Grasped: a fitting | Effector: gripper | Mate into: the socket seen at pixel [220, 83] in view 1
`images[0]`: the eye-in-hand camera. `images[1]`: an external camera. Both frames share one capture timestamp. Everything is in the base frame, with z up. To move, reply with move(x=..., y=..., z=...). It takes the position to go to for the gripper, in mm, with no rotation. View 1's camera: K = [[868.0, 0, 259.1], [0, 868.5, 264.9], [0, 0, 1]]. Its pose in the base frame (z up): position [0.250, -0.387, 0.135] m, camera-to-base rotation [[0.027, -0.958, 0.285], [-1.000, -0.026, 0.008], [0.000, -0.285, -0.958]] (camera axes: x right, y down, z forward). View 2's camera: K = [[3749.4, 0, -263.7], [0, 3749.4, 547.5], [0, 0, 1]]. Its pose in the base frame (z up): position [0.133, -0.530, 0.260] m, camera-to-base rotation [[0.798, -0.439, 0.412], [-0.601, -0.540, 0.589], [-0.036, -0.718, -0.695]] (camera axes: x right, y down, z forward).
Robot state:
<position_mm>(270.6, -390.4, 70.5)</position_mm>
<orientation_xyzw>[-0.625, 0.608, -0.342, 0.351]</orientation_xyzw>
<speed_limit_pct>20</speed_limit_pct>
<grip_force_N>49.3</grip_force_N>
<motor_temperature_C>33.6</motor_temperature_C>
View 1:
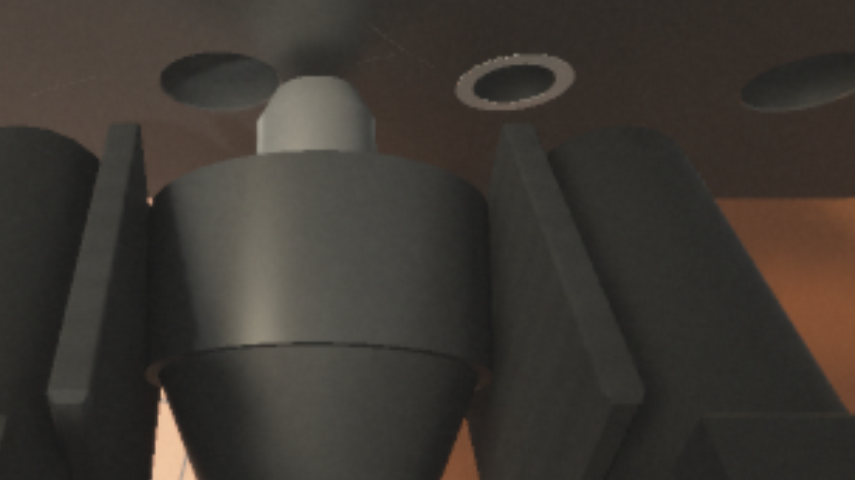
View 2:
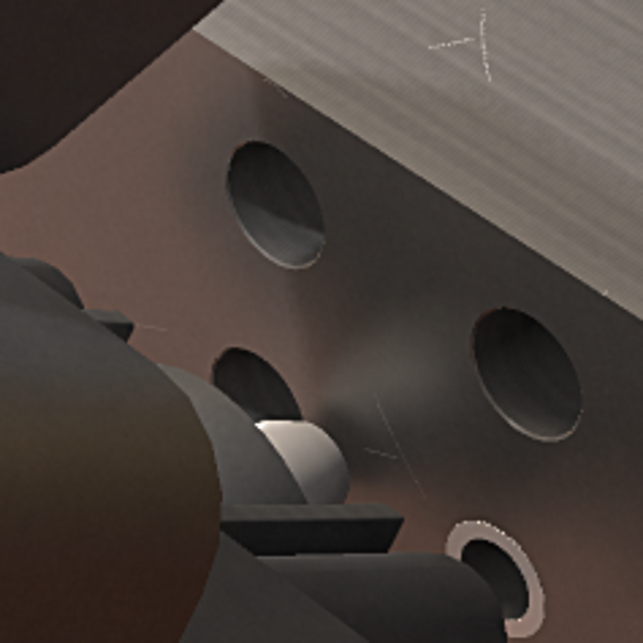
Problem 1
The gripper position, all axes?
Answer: (270.6, -390.4, 70.5)
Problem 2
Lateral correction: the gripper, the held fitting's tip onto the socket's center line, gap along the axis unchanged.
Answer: move(x=270.4, y=-382.6, z=69.8)
